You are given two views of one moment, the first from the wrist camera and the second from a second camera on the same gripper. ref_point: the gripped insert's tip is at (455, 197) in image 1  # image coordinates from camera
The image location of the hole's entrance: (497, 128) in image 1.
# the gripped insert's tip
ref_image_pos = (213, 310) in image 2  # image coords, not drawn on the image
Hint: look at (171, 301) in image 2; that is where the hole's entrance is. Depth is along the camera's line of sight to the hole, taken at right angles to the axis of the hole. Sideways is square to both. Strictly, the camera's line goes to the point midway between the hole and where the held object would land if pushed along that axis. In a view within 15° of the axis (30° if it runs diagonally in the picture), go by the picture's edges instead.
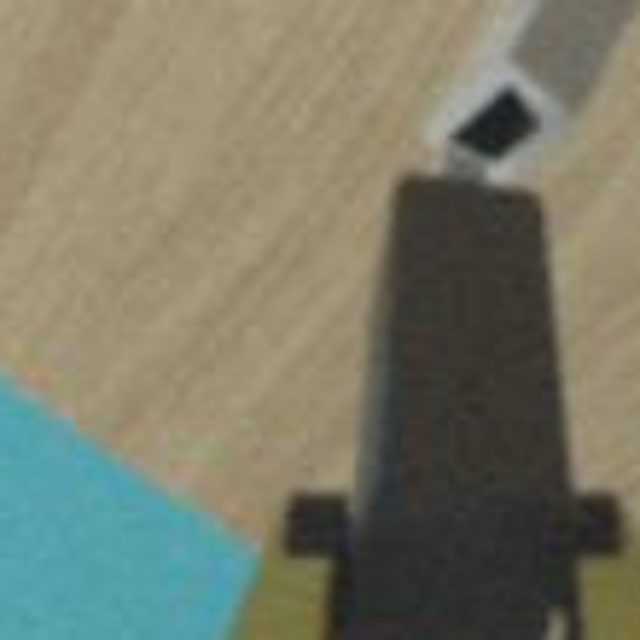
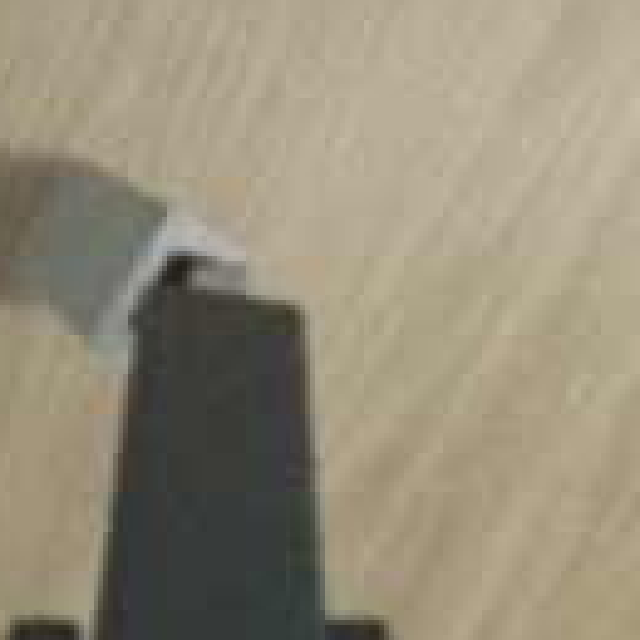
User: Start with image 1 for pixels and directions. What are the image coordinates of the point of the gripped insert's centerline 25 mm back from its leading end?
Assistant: (455, 294)
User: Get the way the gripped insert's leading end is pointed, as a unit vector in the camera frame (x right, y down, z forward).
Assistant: [0.00, -0.38, 0.93]
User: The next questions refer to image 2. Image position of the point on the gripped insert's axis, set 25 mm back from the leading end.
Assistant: (208, 417)
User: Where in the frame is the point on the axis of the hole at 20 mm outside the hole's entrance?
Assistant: (221, 336)
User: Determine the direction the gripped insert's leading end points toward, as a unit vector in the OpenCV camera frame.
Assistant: [0.00, -0.58, 0.82]
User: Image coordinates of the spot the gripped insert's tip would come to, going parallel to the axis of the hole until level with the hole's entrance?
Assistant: (179, 287)
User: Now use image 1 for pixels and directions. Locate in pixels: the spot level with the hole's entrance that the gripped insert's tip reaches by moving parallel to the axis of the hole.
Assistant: (489, 135)
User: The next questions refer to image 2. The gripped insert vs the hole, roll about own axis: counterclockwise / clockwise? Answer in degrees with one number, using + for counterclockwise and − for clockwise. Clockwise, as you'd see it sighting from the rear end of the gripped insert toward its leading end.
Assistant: 28
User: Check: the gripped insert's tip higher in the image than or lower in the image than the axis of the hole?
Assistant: higher
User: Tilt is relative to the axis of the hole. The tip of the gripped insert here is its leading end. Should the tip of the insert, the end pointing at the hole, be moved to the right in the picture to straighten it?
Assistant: No
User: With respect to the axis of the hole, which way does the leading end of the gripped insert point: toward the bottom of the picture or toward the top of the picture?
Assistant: up
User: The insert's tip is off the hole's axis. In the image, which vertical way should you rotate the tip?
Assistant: Down
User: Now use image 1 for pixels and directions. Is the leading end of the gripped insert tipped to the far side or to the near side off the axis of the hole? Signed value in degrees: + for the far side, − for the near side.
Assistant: 22
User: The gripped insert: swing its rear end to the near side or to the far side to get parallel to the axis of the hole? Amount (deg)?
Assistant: far side, 22 degrees
